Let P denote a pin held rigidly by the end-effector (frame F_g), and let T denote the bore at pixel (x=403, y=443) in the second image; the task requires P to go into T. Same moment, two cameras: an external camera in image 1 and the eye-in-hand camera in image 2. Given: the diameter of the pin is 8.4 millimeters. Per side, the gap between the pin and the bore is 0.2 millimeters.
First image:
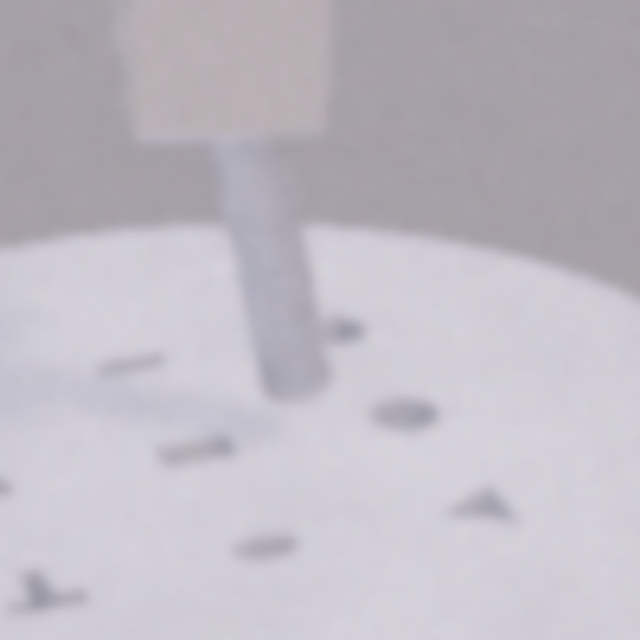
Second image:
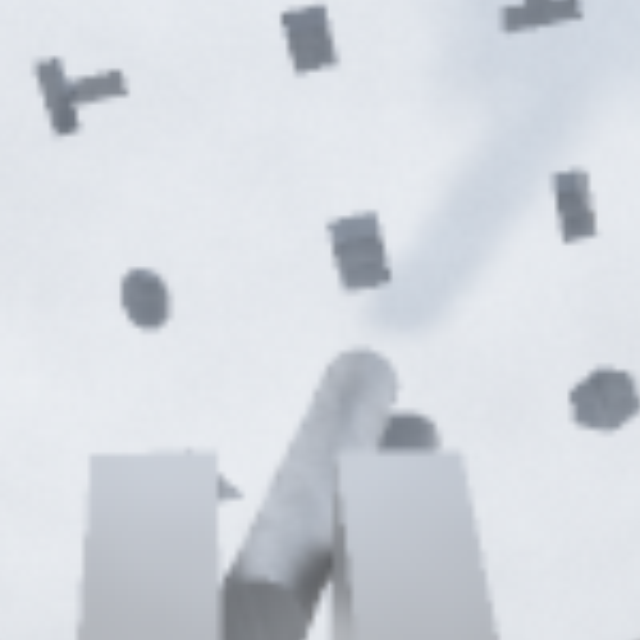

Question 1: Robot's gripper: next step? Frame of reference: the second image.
Tilt the pin's back end 11° right and 12° farther from the camera, pivoting on its tip. Shift the pin 4 mm right and 14 mm farther from the camera. Then push it straight in.
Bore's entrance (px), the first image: [403, 414]
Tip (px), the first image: [296, 379]
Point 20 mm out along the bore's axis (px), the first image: [404, 261]
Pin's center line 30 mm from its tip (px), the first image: [255, 176]
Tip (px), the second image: [360, 384]
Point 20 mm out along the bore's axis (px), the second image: [420, 543]
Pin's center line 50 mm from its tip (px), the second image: [273, 587]
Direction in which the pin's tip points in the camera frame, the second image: [0.23, -0.32, 0.92]
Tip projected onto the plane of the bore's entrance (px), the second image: [355, 345]
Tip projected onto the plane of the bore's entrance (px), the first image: [297, 445]
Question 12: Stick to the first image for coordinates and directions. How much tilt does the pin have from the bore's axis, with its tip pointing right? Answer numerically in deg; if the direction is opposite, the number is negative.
8
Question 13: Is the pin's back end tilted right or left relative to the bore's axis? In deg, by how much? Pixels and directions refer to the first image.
Left, 8°
